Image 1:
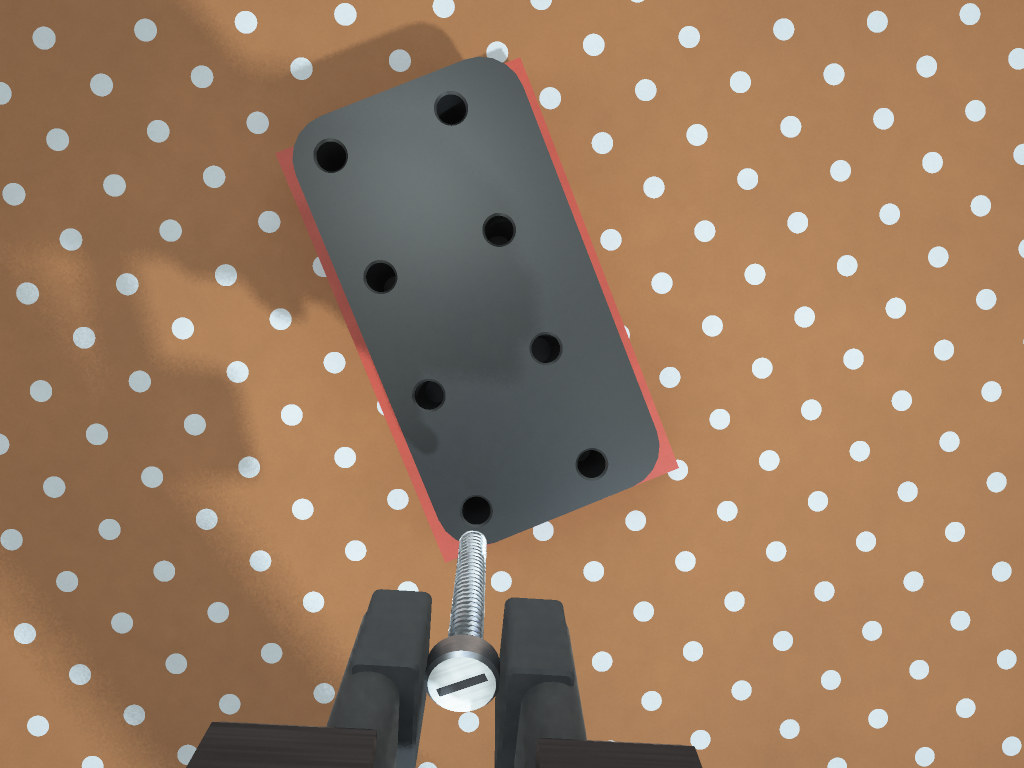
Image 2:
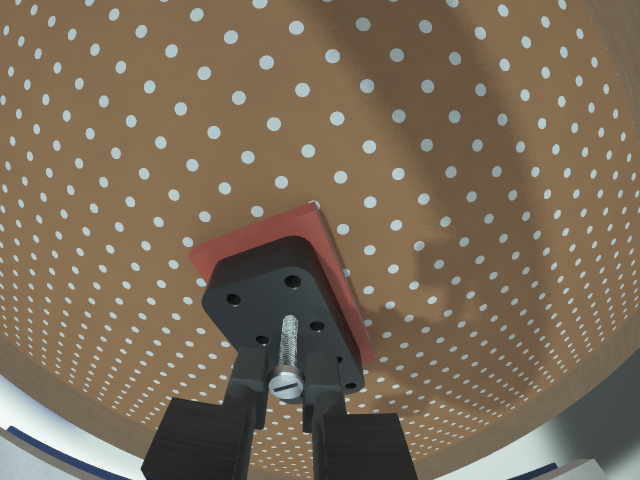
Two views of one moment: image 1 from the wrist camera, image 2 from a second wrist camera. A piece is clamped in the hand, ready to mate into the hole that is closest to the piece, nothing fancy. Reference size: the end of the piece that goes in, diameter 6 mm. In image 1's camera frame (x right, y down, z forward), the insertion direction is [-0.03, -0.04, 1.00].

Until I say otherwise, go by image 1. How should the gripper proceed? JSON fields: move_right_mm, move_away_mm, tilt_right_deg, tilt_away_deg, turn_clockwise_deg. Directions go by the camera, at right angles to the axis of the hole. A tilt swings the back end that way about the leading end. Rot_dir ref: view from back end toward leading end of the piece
{"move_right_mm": -0.1, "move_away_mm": 0.2, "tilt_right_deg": -1, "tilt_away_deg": -14, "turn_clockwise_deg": 0}
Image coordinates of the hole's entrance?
(476, 511)
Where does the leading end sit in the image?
(473, 541)
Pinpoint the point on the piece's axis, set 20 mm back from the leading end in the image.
(468, 603)
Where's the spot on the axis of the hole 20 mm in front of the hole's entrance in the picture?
(473, 535)
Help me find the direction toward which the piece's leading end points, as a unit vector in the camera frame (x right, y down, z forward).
[-0.02, -0.29, 0.96]
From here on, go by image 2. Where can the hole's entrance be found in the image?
(292, 282)
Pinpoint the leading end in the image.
(290, 321)
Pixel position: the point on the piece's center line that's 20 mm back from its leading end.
(288, 350)
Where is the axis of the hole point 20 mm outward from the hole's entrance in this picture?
(290, 312)
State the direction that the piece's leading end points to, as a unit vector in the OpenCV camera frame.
[-0.02, -0.29, 0.96]
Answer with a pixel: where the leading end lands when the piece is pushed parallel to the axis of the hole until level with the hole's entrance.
(292, 282)
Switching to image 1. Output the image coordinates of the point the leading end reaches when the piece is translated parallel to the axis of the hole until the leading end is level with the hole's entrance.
(476, 510)
